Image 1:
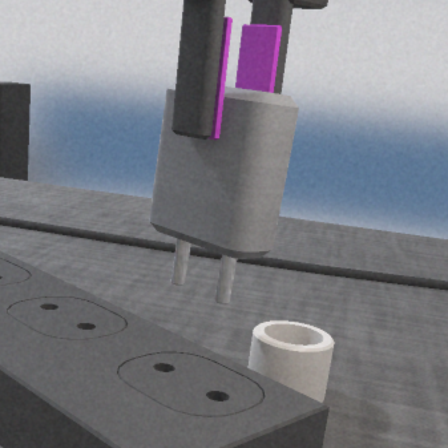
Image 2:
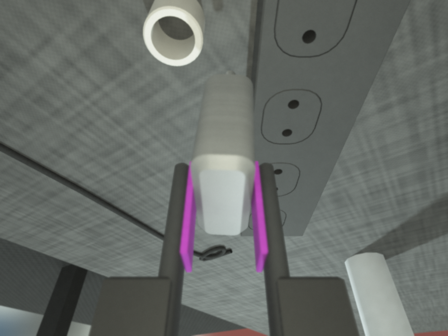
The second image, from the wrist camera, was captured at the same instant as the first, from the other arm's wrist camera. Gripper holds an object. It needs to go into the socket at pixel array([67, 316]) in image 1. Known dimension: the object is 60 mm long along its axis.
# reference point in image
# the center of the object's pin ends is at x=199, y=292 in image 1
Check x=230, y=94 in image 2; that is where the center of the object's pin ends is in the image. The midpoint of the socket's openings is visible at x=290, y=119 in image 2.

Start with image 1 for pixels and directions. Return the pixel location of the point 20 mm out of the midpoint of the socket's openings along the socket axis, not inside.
x=70, y=250
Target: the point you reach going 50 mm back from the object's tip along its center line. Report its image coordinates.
x=226, y=123
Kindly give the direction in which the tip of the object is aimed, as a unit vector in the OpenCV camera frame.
[-0.14, 0.95, 0.28]
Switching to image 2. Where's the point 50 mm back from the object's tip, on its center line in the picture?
x=224, y=182
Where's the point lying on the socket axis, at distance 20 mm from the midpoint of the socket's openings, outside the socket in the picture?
x=296, y=146
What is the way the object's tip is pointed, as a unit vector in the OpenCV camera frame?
[0.05, -0.75, 0.66]
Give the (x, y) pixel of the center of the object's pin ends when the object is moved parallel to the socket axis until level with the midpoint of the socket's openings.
x=229, y=82
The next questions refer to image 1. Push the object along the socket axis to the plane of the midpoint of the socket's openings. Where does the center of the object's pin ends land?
x=195, y=321
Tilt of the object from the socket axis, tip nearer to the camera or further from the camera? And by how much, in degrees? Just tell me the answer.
nearer, 2°
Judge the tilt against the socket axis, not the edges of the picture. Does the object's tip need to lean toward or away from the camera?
It needs to lean away from the camera.
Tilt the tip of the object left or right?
Right
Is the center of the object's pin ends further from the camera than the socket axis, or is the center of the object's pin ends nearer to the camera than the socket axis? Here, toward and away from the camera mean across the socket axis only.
further
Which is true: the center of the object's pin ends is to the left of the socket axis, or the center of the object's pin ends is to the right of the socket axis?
right
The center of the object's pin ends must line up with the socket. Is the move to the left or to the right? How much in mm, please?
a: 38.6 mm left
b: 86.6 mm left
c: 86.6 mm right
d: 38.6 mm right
a
